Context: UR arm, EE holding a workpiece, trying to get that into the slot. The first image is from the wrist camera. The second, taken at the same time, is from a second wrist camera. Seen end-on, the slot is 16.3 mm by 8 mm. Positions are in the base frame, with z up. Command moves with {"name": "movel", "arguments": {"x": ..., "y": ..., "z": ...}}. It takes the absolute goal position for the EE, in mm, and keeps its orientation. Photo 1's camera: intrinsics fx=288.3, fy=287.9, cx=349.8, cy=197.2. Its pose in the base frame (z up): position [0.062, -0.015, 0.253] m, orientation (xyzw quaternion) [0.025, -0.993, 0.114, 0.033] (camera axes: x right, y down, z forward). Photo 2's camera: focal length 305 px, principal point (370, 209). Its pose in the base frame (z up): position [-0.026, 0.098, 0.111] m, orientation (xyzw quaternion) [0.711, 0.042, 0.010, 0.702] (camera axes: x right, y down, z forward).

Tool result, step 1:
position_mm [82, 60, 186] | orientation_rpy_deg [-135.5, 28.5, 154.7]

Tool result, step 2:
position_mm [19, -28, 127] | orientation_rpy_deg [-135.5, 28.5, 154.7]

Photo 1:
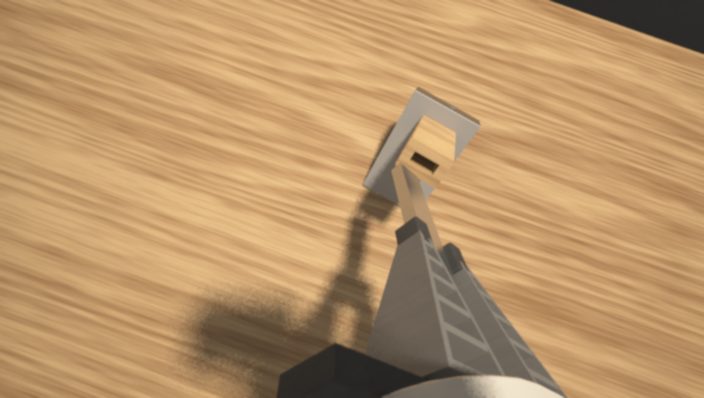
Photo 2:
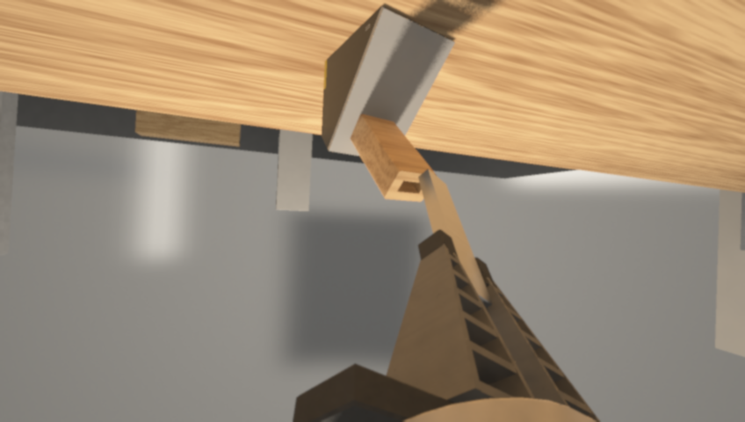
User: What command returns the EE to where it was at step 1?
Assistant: {"name": "movel", "arguments": {"x": 82, "y": 60, "z": 186}}

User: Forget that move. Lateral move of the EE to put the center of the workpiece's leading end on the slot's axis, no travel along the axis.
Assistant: {"name": "movel", "arguments": {"x": 10, "y": -31, "z": 134}}

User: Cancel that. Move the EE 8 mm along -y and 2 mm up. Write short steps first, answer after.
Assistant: Now at [19, -28, 127]
Move by [0, -8, 2]
x: 19 + 0 = 19
y: -28 - 8 = -36
z: 127 + 2 = 129
So: {"name": "movel", "arguments": {"x": 19, "y": -36, "z": 129}}
